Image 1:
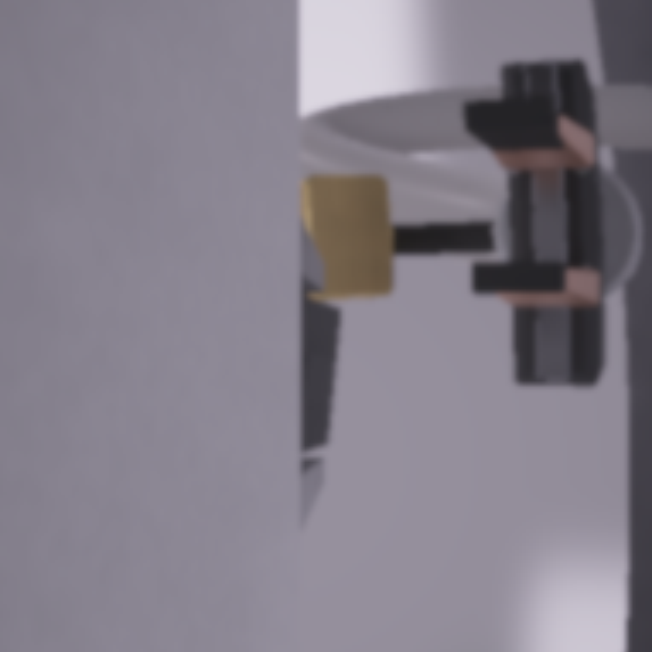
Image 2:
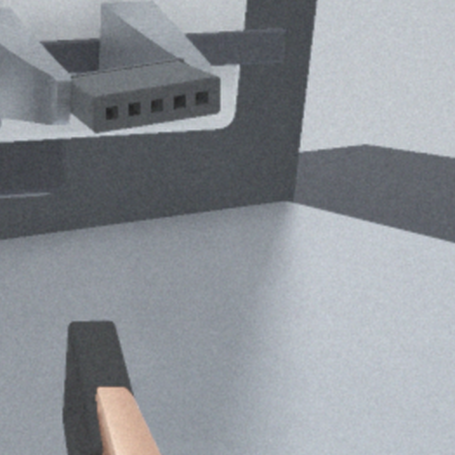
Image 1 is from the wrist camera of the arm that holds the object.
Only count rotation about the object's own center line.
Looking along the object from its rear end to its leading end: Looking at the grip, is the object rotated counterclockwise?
No

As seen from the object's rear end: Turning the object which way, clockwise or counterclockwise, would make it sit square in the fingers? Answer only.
Counterclockwise

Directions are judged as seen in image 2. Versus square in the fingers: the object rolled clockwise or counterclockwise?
Counterclockwise
